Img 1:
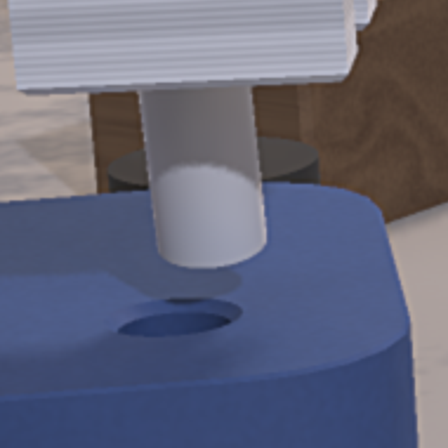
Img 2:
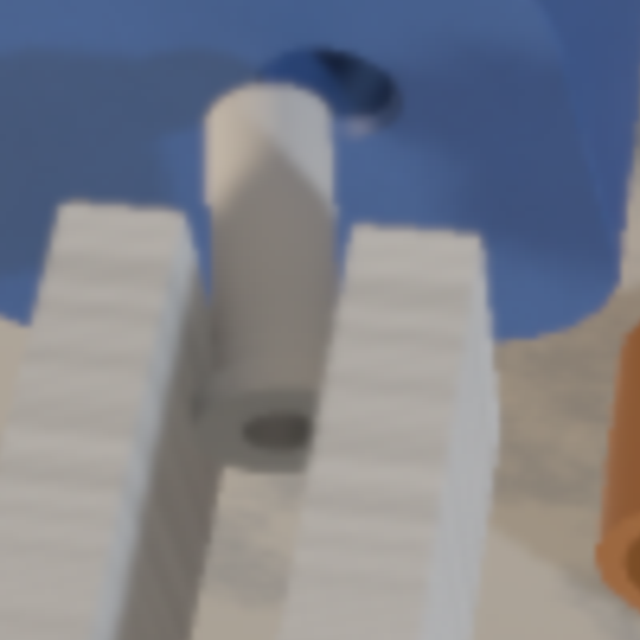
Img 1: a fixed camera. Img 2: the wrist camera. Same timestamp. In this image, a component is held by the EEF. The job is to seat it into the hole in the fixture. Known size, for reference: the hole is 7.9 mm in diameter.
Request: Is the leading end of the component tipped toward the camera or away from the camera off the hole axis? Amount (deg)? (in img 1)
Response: Away, 12 degrees
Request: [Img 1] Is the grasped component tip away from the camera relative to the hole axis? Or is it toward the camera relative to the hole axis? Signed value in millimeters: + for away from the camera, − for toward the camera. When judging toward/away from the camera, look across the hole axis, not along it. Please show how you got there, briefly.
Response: Img 1: leading end at [212, 242], hole at [173, 316]
Img 2: leading end at [269, 121], hole at [329, 93]
Let g be the gap along the axis, d the offset away from img 1's camera, and s the offset to the right in img 1
s ≈ 3.1 mm
In img 1 it looks 4.9 mm out along the axis: 0.96 g + 0.27 d = 4.9
In img 2 it looks -3.3 mm across the axis (right is positive): -0.93 d - 0.37 s = -3.3
Solving: g = 4.5 mm, d = 2.3 mm
Answer: 2.3
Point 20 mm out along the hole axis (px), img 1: [148, 29]
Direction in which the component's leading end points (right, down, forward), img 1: [0.07, 0.87, 0.48]
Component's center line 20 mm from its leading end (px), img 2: [280, 404]
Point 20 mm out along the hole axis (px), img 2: [275, 366]
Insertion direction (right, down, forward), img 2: [0.09, -0.83, 0.55]
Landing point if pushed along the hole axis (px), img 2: [281, 65]
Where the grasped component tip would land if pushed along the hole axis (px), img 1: [217, 304]
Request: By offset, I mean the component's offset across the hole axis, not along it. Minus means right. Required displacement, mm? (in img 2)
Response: -3.4 mm
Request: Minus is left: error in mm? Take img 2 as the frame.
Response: -3.4 mm
